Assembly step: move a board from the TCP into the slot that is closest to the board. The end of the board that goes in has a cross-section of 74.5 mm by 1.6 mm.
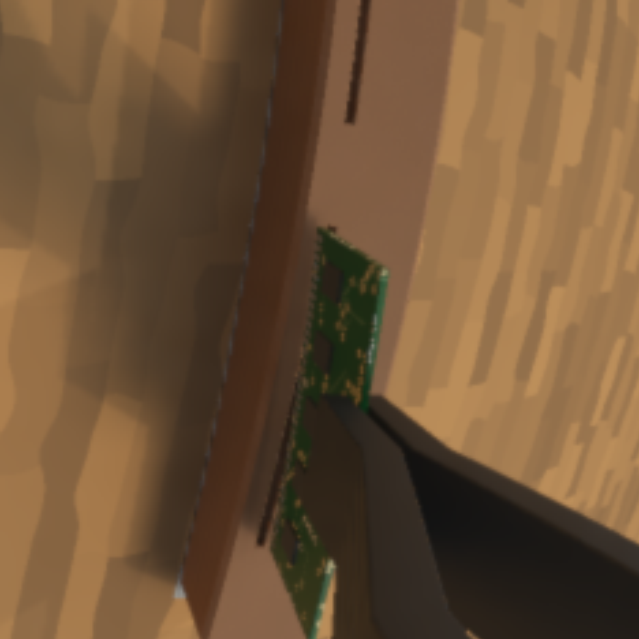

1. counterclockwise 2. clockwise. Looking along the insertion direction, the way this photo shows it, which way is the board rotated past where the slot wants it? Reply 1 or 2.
1
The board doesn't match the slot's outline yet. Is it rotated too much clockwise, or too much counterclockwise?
It's rotated too much counterclockwise.
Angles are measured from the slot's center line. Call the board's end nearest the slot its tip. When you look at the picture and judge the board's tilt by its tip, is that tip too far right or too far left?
The tip is too far right.
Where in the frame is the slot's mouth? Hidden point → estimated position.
(297, 396)
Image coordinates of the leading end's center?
(298, 398)
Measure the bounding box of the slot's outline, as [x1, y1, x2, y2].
[256, 231, 335, 542]
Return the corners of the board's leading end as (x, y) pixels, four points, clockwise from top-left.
(316, 234), (323, 234), (276, 542), (270, 542)
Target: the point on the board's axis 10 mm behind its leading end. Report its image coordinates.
(311, 416)
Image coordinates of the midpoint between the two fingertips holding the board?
(341, 450)
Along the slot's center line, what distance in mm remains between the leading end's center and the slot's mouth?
1 mm
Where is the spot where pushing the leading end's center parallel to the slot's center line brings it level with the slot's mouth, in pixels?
(296, 396)
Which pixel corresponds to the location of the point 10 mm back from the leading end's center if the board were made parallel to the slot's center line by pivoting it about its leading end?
(314, 416)
